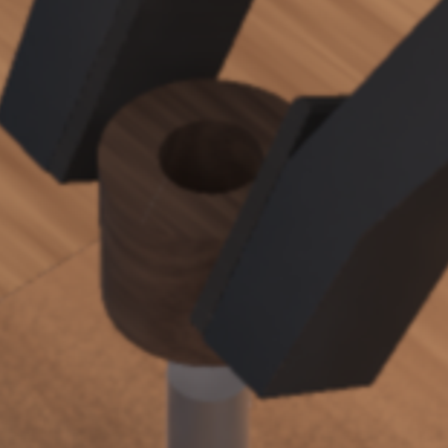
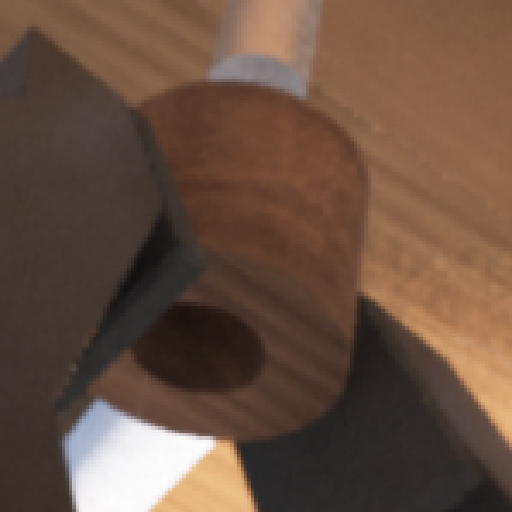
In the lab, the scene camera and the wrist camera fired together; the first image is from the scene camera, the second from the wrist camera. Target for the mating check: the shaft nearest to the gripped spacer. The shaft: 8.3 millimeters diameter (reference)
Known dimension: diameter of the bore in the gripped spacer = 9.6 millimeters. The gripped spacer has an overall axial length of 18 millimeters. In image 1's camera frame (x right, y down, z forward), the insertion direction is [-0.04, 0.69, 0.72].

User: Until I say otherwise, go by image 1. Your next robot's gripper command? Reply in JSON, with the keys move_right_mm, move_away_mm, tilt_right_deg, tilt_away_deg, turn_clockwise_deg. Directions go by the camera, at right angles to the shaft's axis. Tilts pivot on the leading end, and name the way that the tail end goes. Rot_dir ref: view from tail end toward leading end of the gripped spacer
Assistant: {"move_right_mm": 0.2, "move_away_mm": -0.1, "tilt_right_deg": 0, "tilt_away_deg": 0, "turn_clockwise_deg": 0}
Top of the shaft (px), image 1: (209, 369)
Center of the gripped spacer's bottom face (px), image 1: (209, 288)
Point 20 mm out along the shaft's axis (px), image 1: (211, 226)
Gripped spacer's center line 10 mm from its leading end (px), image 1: (210, 214)
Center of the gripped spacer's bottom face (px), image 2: (232, 182)
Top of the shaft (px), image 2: (254, 93)
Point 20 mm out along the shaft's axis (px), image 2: (218, 260)
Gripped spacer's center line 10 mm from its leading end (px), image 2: (212, 272)
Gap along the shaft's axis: 11 mm
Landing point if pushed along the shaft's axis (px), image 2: (252, 92)
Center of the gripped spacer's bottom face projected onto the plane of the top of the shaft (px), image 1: (207, 368)
